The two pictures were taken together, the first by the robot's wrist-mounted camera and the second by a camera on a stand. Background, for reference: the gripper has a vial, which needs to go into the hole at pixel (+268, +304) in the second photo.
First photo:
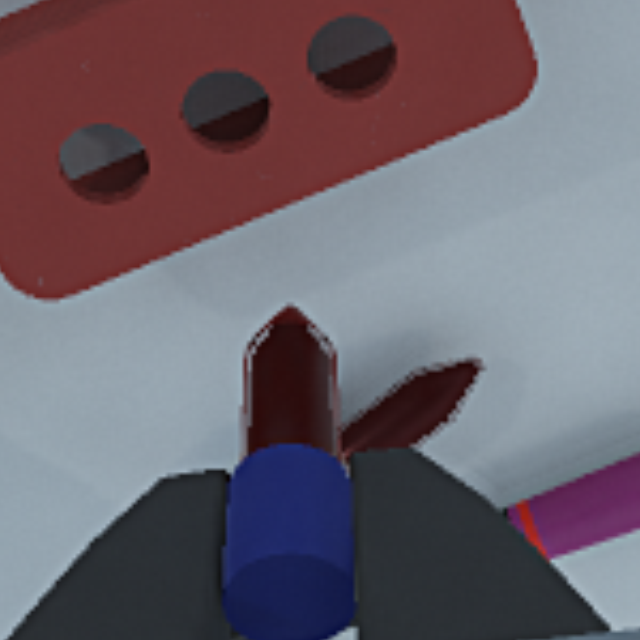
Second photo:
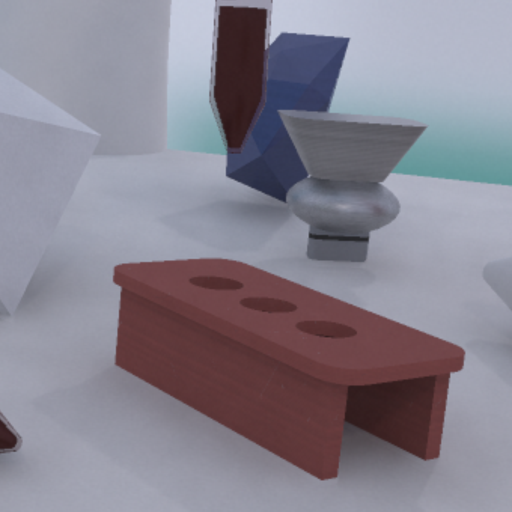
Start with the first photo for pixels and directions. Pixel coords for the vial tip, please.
(290, 314)
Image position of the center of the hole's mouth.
(226, 112)
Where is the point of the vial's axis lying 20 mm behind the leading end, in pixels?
(290, 442)
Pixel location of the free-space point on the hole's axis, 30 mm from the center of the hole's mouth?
(240, 257)
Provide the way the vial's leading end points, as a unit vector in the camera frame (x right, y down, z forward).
[-0.09, -0.64, 0.77]
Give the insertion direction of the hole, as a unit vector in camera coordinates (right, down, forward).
[-0.17, -0.62, 0.77]
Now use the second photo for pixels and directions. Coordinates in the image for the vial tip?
(233, 152)
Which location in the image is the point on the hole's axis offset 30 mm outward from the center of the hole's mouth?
(287, 122)
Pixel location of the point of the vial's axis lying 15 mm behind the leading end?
(240, 55)
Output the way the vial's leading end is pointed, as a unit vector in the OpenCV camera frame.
[-0.06, 0.99, 0.13]
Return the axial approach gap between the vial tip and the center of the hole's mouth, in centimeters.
2.52
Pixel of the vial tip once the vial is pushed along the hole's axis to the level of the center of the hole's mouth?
(218, 310)
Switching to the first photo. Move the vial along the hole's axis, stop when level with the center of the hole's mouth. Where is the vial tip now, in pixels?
(273, 190)
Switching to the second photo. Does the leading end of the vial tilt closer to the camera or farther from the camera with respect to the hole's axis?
closer
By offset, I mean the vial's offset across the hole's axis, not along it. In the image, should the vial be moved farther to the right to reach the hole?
Yes
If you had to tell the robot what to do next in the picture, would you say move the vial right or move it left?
I'd say move it right.
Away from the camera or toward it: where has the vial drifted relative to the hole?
Toward it
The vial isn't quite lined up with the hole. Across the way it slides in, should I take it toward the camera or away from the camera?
away
